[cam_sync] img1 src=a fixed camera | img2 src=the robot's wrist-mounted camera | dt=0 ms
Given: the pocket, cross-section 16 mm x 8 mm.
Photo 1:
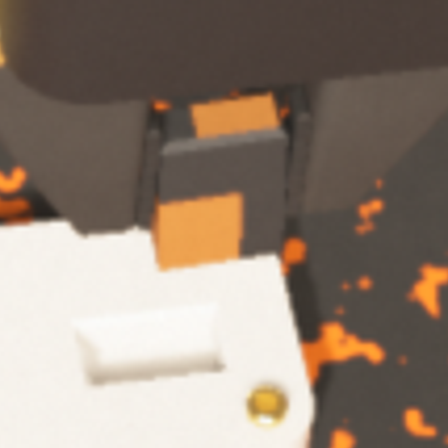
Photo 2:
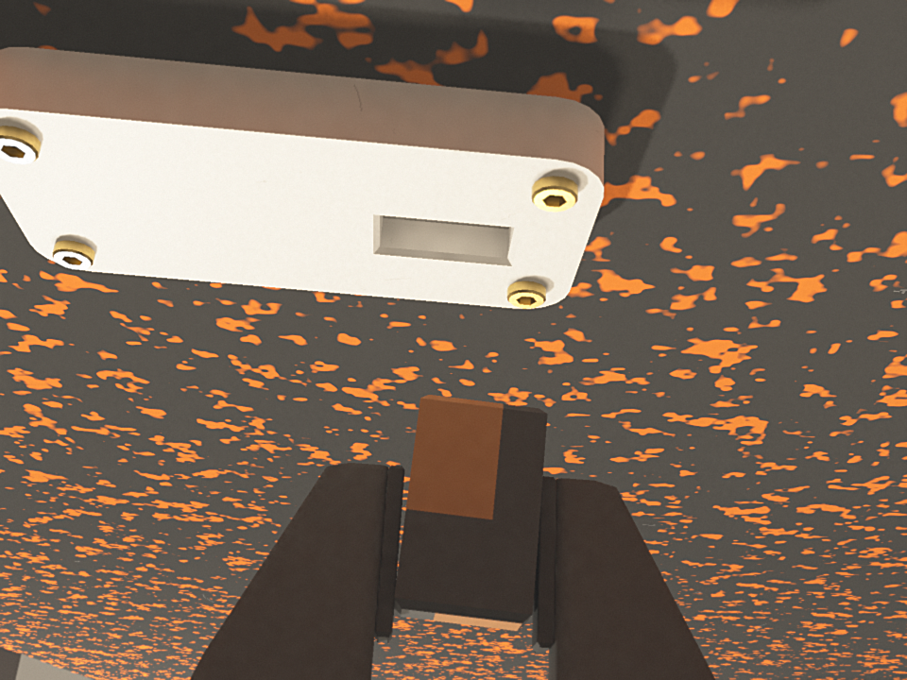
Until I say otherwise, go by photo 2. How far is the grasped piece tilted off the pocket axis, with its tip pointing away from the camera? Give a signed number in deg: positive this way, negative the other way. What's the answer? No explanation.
0
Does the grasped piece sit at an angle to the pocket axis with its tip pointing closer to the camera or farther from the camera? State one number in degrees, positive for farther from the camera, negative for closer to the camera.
0
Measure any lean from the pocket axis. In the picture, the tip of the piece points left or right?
right
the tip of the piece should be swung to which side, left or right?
left
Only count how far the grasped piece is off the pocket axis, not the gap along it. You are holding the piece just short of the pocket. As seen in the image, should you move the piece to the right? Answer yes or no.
No
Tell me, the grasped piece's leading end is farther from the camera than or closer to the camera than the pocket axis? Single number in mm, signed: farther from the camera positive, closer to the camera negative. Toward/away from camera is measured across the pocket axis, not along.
1.8
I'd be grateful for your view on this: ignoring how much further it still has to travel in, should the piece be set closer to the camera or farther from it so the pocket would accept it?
closer
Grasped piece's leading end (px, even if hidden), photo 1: x=214, y=245
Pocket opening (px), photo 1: x=152, y=345
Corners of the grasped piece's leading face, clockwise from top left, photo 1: x=157, y=237, x=265, y=222, x=272, y=253, x=164, y=269
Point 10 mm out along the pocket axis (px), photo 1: x=157, y=295
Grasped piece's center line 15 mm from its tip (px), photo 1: x=217, y=166
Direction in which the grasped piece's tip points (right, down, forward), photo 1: [-0.01, 0.70, 0.71]
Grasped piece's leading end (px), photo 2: x=482, y=408
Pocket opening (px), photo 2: x=445, y=241
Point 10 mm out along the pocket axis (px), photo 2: x=439, y=315
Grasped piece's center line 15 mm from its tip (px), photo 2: x=469, y=536
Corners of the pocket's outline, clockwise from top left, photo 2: x=379, y=218, x=514, y=230, x=507, y=263, x=379, y=251
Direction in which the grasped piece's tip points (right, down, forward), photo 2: [0.11, -0.90, 0.42]
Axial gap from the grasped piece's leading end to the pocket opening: 20.6 mm
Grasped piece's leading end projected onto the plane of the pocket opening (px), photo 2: x=491, y=252
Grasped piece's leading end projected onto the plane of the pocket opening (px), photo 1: x=204, y=350
